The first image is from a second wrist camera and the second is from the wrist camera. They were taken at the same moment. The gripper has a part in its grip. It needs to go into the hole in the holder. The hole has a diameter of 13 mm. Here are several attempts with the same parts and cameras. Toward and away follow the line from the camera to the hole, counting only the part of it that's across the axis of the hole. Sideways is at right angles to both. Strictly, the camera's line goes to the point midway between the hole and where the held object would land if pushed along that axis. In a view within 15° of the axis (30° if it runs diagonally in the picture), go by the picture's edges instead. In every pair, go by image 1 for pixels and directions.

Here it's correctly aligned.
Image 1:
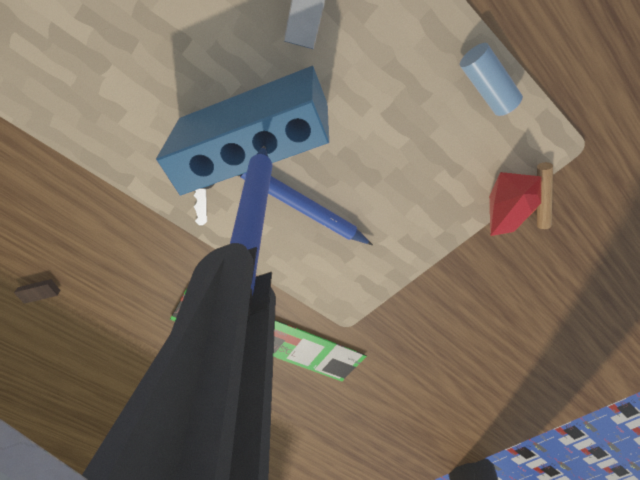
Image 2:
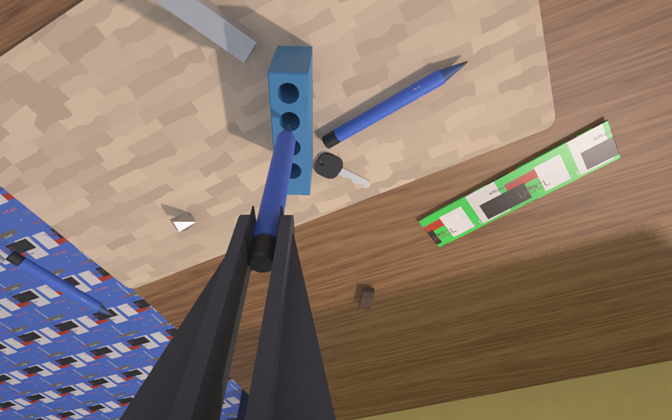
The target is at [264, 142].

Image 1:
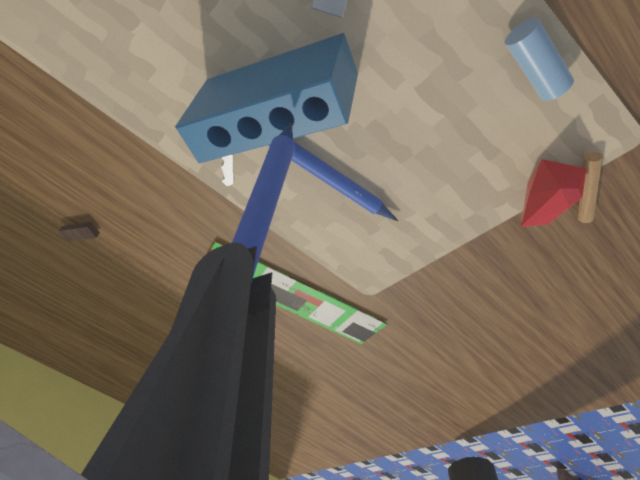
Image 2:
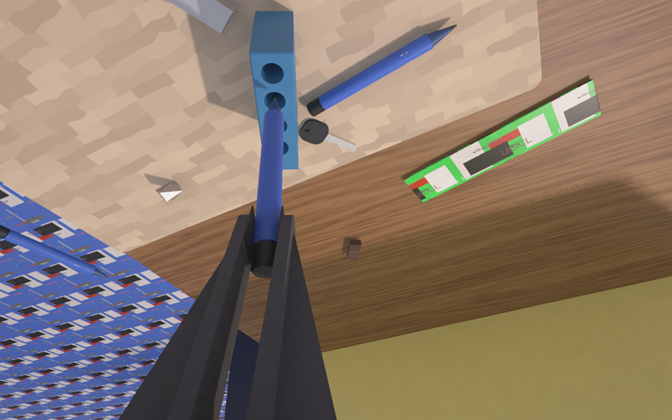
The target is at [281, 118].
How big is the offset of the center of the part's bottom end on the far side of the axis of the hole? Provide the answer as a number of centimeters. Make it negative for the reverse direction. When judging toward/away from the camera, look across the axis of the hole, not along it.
-0.3

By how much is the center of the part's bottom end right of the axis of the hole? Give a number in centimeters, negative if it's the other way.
0.5

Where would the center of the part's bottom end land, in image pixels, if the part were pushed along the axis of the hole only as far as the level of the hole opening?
[293, 117]

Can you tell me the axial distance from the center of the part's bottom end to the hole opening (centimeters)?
0.6 cm

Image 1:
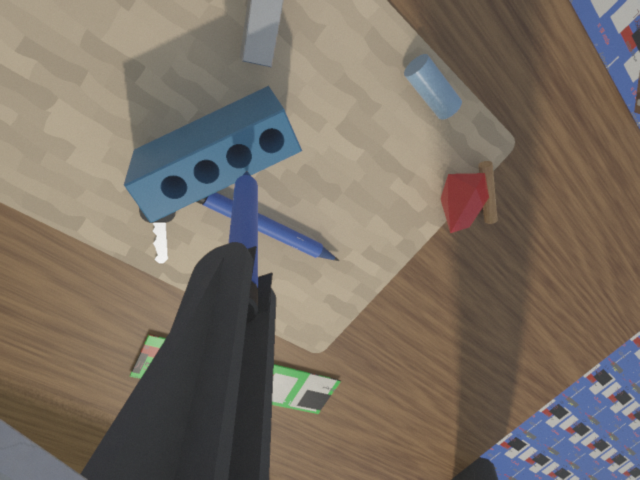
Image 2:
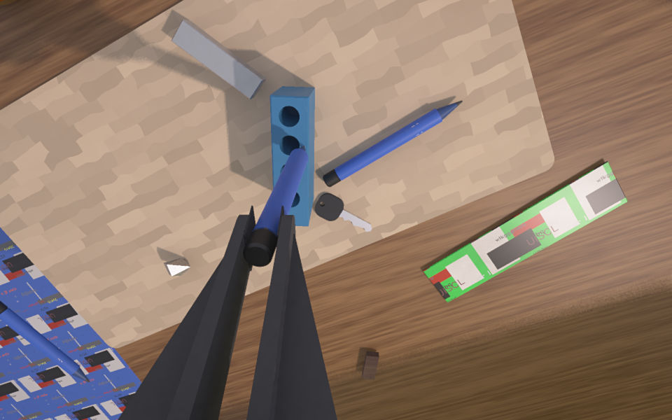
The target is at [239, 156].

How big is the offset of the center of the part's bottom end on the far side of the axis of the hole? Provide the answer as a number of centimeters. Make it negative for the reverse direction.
0.9

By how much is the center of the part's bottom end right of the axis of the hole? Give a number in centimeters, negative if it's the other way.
0.2

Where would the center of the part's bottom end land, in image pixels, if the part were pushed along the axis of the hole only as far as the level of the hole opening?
[246, 171]

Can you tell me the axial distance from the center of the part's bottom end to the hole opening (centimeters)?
0.0 cm

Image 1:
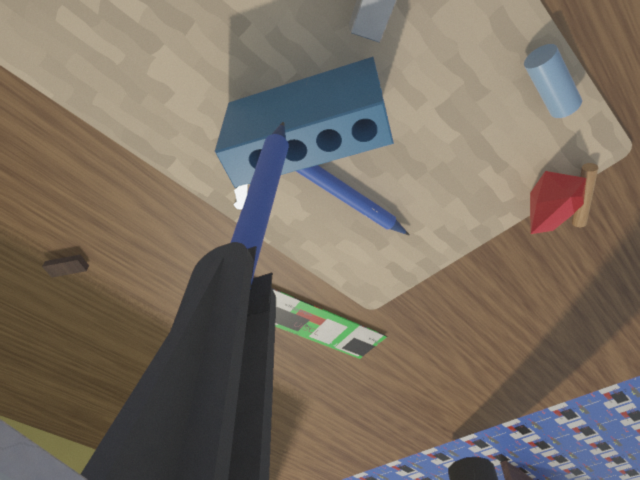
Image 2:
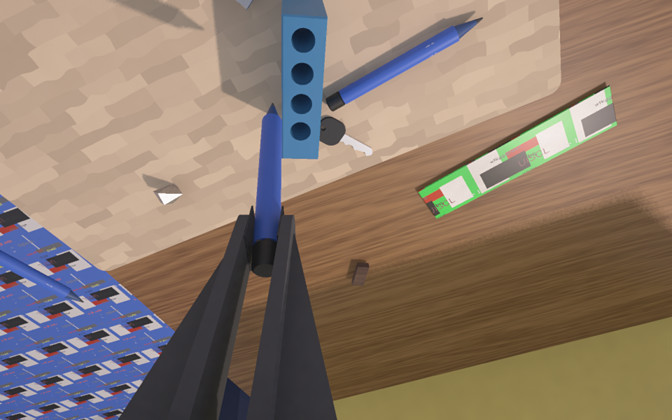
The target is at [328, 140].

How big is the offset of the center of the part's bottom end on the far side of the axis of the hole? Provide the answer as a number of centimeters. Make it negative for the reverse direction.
-1.0

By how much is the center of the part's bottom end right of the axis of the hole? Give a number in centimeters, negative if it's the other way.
-2.3

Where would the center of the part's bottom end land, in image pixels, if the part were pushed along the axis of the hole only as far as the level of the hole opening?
[283, 121]

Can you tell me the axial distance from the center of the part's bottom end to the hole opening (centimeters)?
0.1 cm

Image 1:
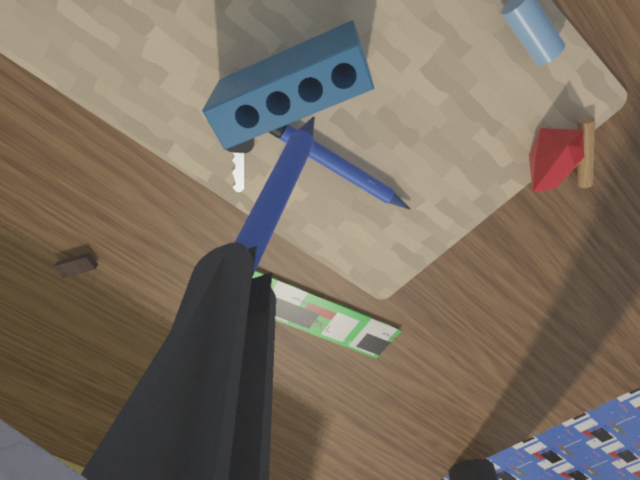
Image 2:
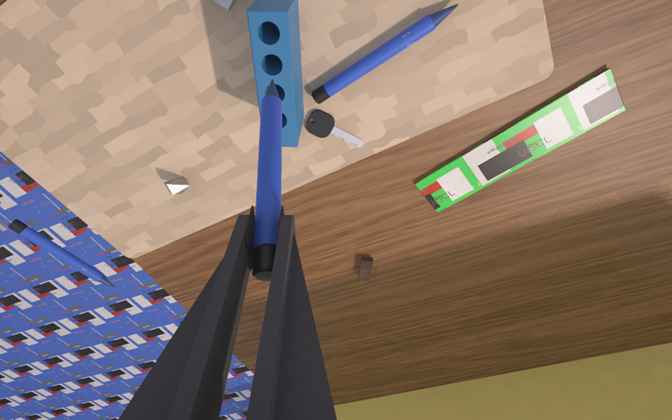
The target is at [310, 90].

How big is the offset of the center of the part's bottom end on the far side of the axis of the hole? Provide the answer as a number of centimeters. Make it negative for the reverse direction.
0.4

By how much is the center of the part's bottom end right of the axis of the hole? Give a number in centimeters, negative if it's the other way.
0.2

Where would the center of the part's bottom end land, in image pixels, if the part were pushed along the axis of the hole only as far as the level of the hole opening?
[314, 97]

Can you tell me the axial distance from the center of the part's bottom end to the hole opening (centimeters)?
2.7 cm

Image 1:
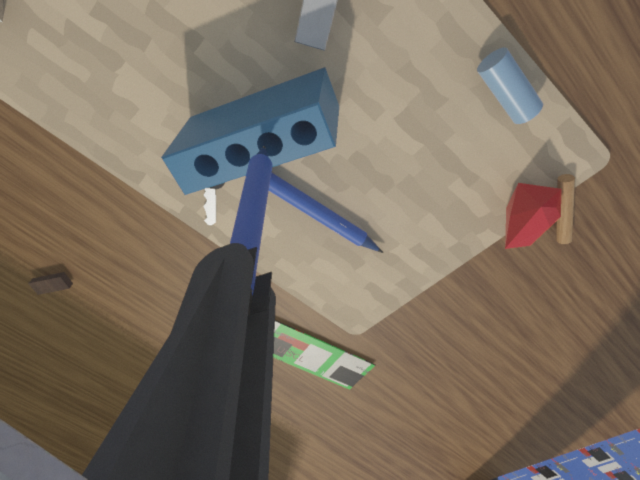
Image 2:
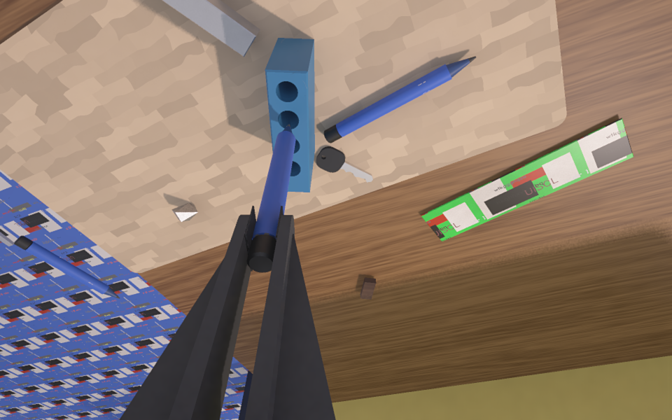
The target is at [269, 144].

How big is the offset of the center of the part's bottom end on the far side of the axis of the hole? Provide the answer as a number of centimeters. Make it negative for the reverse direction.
0.2

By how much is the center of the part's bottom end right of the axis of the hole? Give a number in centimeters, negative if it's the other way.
-0.2

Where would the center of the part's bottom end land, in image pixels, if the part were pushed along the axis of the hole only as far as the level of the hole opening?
[264, 146]

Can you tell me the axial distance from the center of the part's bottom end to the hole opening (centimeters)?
0.0 cm
